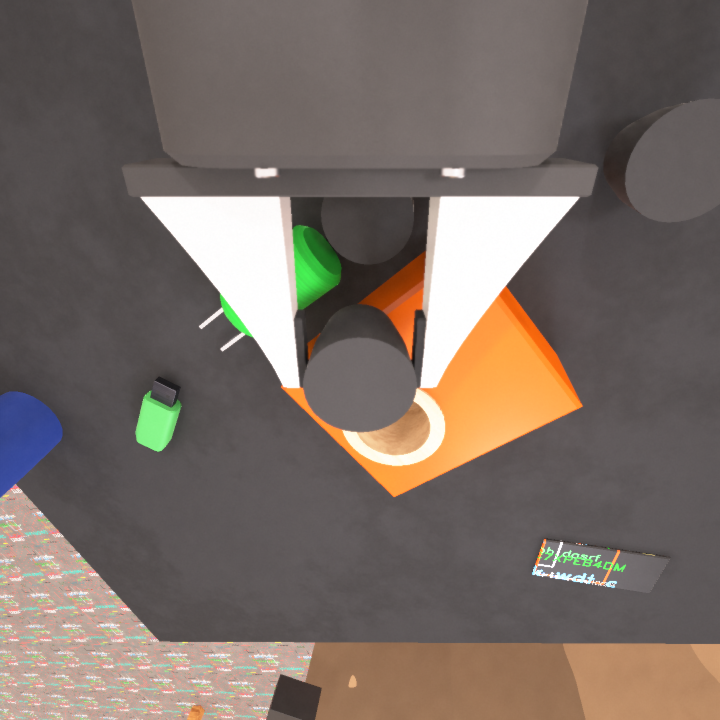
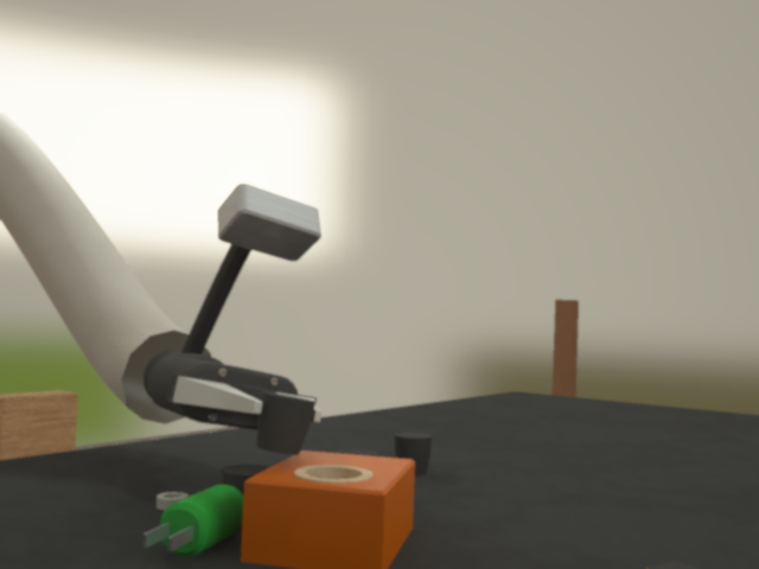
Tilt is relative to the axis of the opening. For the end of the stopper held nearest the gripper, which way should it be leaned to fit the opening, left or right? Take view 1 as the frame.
left

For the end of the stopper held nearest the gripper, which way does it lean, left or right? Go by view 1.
right

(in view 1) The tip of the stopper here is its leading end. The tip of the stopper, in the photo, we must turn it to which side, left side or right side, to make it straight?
right

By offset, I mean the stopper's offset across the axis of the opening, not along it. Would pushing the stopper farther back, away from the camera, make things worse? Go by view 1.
No

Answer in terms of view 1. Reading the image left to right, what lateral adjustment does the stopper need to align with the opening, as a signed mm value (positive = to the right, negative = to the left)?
+18 mm
